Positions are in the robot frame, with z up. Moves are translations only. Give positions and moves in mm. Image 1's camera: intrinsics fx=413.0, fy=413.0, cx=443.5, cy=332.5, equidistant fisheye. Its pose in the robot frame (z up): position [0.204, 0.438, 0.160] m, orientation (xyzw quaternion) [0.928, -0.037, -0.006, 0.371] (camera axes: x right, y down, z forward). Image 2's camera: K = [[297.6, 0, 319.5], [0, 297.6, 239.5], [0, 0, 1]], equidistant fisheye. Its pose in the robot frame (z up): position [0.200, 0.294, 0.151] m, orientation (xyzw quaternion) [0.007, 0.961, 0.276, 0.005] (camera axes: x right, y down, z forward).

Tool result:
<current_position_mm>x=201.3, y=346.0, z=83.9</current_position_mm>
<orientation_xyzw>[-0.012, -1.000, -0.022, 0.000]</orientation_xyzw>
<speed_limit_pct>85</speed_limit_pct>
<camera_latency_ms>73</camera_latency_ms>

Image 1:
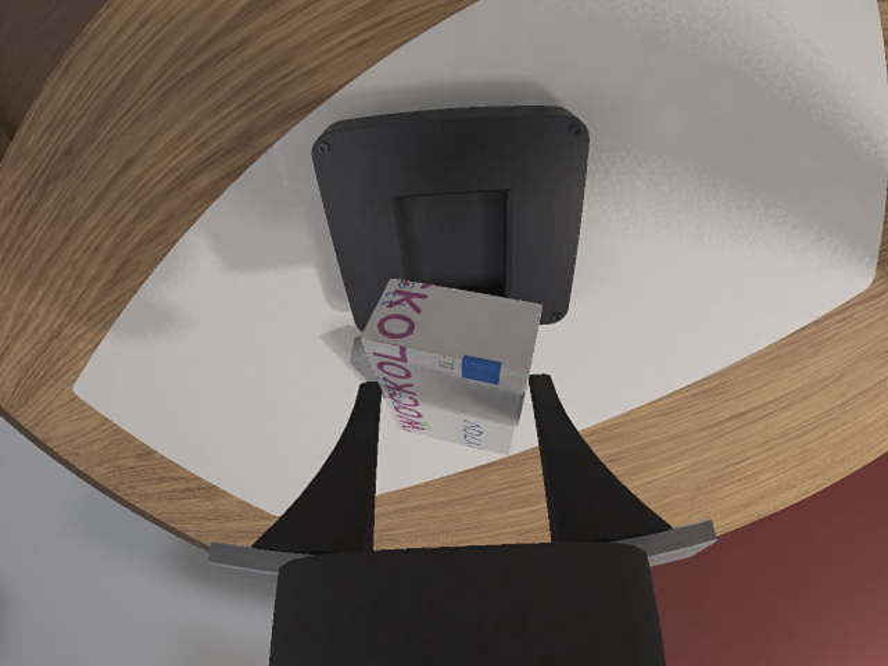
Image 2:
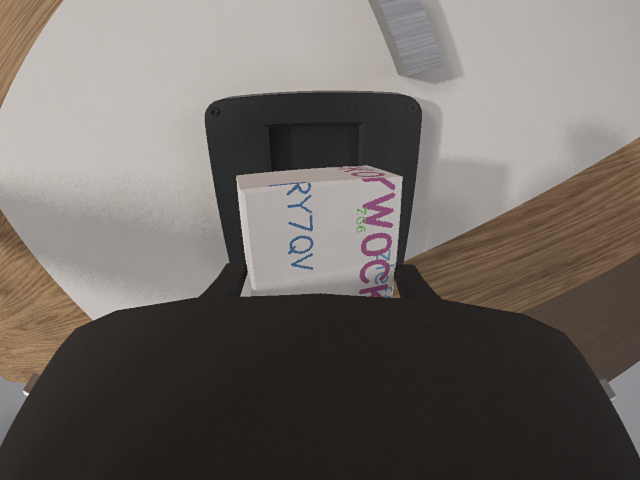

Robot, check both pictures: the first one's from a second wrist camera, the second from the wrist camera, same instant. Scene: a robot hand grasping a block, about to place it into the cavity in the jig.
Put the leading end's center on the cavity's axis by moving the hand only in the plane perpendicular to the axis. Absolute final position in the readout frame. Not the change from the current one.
x=200.1, y=343.5, z=83.9

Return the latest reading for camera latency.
73 ms

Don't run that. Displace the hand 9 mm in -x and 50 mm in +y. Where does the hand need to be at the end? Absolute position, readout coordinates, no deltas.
x=192.3, y=396.0, z=83.9
